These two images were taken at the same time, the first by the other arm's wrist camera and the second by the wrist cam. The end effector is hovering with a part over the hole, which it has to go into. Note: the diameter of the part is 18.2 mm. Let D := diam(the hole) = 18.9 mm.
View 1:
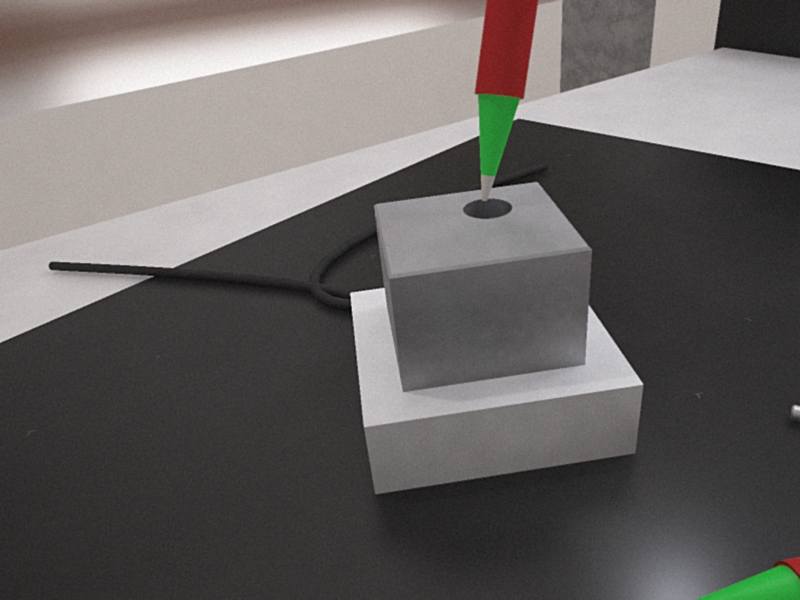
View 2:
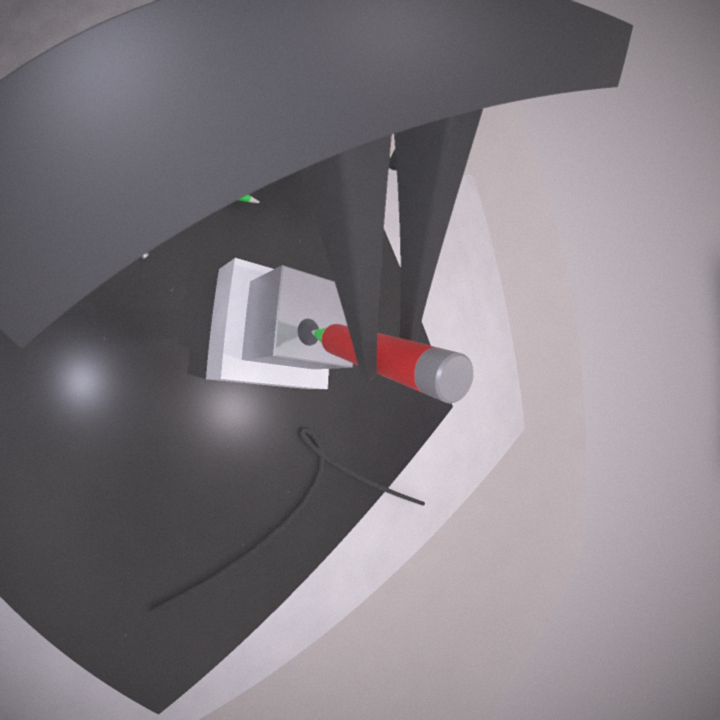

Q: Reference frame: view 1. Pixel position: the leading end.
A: (484, 200)
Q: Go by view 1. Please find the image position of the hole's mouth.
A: (487, 208)
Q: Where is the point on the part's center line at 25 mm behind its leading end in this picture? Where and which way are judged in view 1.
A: (493, 133)
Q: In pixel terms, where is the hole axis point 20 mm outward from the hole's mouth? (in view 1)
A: (485, 158)
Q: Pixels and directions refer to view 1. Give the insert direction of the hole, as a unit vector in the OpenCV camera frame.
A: [0.10, 0.85, 0.52]
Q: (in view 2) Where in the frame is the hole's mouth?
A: (308, 332)
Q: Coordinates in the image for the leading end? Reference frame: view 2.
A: (312, 331)
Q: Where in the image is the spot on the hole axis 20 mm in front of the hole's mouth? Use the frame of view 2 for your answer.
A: (326, 328)
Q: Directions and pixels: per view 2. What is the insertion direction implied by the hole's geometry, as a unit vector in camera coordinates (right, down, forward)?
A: [-0.69, 0.05, 0.72]
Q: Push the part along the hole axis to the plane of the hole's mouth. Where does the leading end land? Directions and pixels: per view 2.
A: (310, 332)
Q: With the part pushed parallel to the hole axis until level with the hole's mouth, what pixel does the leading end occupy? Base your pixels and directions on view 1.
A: (484, 208)
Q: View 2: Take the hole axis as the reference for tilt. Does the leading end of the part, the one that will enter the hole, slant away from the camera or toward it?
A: away
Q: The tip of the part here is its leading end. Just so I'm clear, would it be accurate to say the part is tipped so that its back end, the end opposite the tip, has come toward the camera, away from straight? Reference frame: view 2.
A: Yes
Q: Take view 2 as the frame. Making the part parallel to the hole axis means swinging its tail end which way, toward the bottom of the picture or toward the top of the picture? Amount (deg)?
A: Up, 10 deg
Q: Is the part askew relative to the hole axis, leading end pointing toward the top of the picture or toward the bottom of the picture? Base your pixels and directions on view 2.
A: Up
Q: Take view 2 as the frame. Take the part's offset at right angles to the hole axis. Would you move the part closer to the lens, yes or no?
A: Yes
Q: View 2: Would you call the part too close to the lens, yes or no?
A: No
